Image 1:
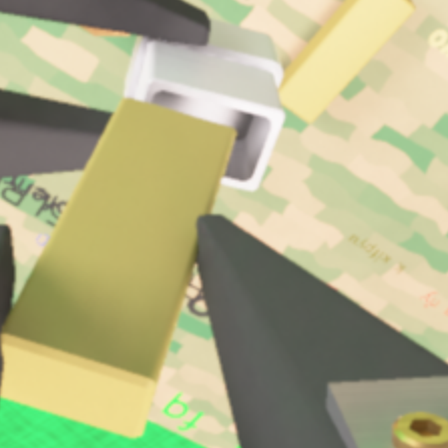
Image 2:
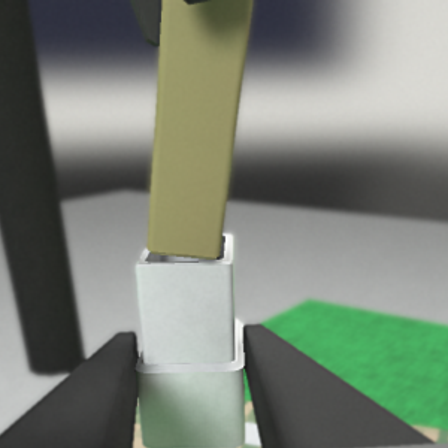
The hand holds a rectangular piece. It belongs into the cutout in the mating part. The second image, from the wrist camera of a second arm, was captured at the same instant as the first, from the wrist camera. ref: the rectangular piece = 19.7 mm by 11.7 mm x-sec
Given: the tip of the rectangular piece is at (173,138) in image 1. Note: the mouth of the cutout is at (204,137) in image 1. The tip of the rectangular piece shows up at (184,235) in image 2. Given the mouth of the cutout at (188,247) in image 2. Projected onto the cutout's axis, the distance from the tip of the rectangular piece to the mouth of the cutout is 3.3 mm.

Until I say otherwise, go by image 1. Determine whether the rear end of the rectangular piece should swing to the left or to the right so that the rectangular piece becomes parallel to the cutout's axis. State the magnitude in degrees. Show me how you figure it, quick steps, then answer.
Tip at (173,138)
50 mm back along its center line: (87,346)
If it were straight, that would be at (174,321)
The difference has a component of 90.2 px to the left
At about 8.03 px/mm, that's 90.2 / 8.03 = 11.2 mm
Its rear end leans asin(11.2 / 50) = 13° that way, so its tip points to the right
Answer: 13 degrees right
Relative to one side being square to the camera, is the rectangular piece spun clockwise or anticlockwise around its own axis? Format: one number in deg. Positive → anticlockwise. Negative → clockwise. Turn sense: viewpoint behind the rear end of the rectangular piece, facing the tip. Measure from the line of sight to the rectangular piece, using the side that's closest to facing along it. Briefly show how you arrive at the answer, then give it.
Across its tip, its midline runs from (122,123) to (225,153)
Square to the camera, that would run from (124,117) to (223,158)
So it's rolled about 7° anticlockwise
Answer: 7
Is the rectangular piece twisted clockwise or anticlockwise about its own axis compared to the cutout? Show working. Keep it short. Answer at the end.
Across its tip, its midline runs from (122,123) to (225,153)
Matched to the cutout, that would run from (123,120) to (224,155)
So it's rolled about 3° anticlockwise
Answer: anticlockwise
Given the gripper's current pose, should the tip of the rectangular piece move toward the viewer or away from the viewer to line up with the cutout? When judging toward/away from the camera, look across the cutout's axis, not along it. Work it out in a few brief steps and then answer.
Image 1: tip at (173,138), cutout at (204,137)
Image 2: tip at (184,235), cutout at (188,247)
Let g be the gap along the axis, d the offset away from image 1's camera, and s the offset to the right in image 1
s ≈ -5.2 mm
In image 1 it looks -0.3 mm out along the axis: 0.44 g + 0.9 d + 0.03 s = -0.3
In image 2 it looks 2.1 mm out along the axis: 0.98 g + 0.05 d + 0.2 s = 2.1
Solving: g = 3.3 mm, d = -1.8 mm
Answer: away
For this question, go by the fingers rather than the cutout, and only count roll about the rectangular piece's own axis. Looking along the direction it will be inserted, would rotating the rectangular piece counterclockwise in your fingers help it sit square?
Yes
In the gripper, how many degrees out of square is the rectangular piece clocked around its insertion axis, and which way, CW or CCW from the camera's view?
11° CW
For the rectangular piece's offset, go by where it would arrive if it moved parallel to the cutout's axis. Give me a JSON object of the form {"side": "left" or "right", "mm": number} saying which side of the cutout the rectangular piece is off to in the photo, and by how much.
{"side": "left", "mm": 5.2}
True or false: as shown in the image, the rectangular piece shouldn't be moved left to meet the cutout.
True
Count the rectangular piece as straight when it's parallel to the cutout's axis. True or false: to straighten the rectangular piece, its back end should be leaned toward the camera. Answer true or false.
true
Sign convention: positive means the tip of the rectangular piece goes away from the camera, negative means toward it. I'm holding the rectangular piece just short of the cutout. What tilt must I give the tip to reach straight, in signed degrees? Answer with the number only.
6
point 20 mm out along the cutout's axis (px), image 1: (208,195)
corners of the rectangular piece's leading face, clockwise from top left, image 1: (127,97), (232,128), (218,176), (118,146)
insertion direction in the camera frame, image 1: [0.02, -0.59, 0.81]
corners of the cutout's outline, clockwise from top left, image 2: (158,236), (225,234), (223,260), (143,262)
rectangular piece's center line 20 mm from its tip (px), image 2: (195,112)
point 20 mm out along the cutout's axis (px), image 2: (181,129)
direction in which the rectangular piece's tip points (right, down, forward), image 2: [-0.11, 0.83, 0.54]
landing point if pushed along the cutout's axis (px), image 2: (185,254)
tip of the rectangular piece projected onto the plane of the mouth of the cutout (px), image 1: (173,129)
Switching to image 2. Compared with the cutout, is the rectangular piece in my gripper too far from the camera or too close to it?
It's too close to the camera.
